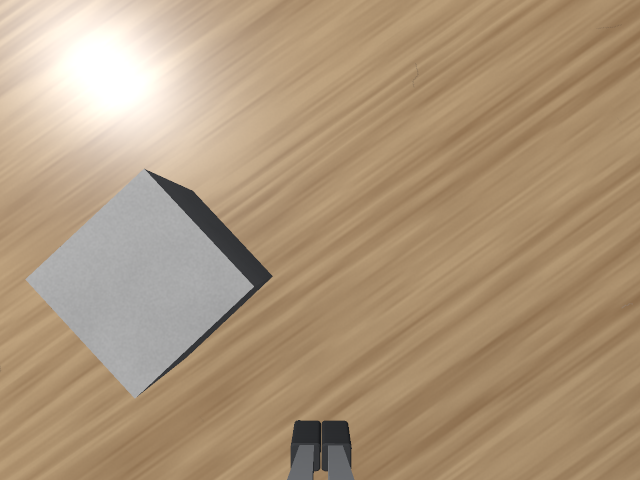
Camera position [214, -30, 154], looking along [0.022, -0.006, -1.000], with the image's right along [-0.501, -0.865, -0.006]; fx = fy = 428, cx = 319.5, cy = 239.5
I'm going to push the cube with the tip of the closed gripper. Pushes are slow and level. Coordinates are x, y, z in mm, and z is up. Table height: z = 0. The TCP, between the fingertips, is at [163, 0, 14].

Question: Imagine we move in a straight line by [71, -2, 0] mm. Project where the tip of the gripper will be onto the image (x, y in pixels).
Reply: [217, 238]

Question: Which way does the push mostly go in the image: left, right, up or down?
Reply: up

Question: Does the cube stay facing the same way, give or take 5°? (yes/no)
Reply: no

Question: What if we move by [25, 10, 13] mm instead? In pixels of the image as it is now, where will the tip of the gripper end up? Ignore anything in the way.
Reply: [248, 395]

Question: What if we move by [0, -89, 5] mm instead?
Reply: [568, 295]
